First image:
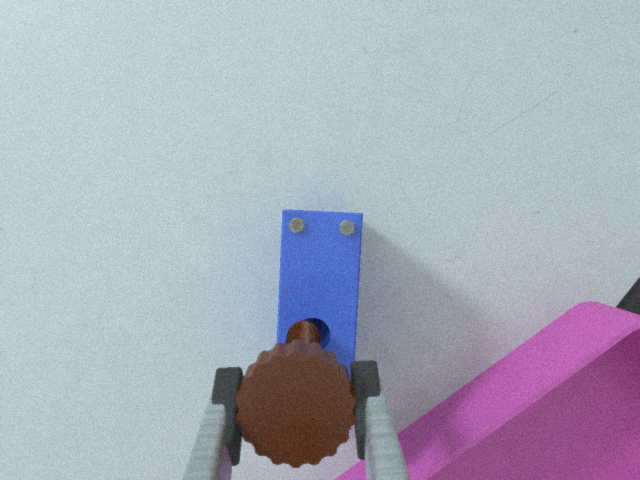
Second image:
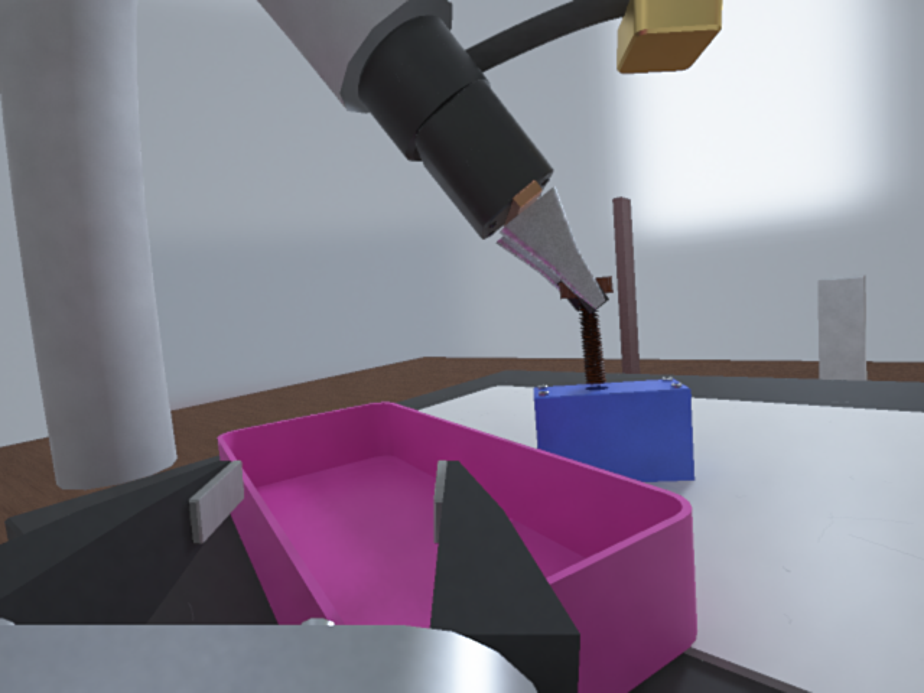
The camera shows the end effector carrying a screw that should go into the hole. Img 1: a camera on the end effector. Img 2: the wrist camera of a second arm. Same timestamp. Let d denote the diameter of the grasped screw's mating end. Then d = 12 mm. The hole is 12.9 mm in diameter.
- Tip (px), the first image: (303, 335)
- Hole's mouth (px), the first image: (312, 335)
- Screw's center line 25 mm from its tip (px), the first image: (300, 360)
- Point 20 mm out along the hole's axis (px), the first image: (312, 351)
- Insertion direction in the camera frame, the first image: [-0.01, -0.07, 1.00]
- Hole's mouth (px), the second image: (596, 388)
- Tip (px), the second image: (596, 383)
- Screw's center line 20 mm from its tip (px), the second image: (592, 348)
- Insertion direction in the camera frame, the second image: [0.09, 0.99, 0.10]
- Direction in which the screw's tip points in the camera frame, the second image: [0.13, 0.99, 0.08]
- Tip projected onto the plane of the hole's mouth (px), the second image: (596, 386)
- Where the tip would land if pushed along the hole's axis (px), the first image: (303, 334)
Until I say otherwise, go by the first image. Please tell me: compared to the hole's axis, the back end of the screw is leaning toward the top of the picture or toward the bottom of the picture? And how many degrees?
Down, 2°
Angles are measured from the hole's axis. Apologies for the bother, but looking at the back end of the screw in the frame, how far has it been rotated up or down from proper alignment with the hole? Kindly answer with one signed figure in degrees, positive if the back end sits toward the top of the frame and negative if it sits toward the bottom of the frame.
-2°
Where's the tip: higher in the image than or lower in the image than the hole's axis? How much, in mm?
Higher, 0.4 mm
